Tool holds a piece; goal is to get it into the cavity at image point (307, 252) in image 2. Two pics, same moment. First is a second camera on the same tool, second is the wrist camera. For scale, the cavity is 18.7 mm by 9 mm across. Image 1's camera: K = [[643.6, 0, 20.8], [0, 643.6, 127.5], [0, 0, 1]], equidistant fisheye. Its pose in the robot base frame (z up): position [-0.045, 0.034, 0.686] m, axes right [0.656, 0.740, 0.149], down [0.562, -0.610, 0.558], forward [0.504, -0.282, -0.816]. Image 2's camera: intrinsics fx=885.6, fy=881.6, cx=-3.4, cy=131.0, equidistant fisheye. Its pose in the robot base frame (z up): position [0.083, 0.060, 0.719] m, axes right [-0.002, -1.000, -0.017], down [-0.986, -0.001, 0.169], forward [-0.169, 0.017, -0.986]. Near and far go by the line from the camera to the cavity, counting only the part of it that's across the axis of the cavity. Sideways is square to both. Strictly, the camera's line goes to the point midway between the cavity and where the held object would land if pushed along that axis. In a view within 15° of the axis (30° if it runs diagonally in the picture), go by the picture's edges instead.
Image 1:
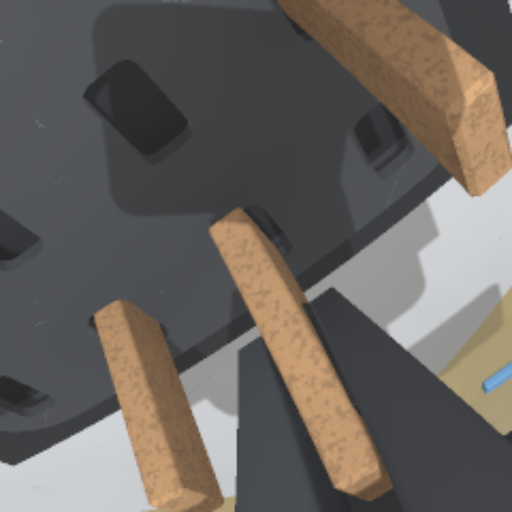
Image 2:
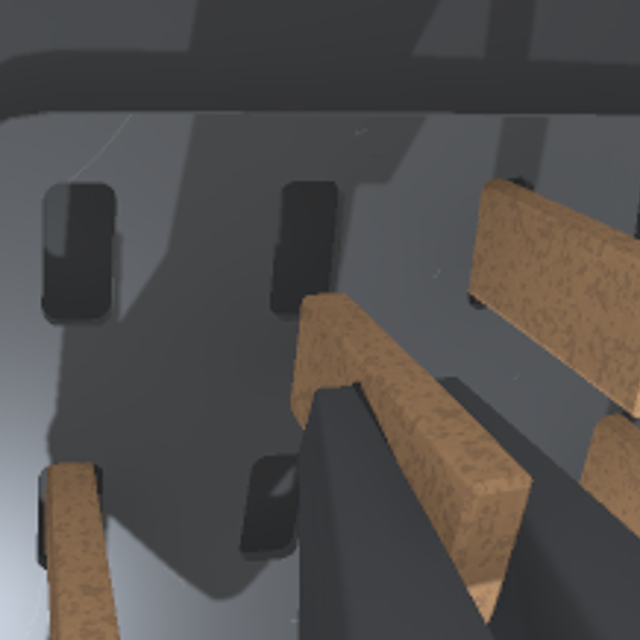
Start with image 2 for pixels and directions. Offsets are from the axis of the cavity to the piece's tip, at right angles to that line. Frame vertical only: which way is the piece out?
Toward the bottom
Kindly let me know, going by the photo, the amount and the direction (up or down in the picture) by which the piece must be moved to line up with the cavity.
Up, 11 mm
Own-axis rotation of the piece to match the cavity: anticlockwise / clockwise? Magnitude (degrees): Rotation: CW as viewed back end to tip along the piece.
0°
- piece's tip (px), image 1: [243, 237]
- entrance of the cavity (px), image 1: [257, 240]
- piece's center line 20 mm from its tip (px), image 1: [295, 332]
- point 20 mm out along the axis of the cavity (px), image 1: [305, 323]
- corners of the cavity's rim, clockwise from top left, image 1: [214, 231], [256, 200], [296, 248], [258, 275]
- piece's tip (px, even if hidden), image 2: [317, 351]
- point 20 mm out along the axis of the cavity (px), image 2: [364, 307]
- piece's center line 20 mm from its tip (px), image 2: [376, 425]
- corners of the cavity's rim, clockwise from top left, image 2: [279, 181], [346, 180], [332, 318], [268, 321]
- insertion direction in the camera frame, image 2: [0.02, -0.17, 0.99]
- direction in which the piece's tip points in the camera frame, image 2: [0.02, -0.16, 0.99]
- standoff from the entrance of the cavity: 6 mm
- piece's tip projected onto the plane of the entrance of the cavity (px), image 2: [302, 332]
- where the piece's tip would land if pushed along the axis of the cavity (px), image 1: [228, 212]
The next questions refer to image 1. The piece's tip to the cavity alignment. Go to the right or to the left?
right
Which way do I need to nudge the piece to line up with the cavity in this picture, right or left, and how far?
Right, 2 mm
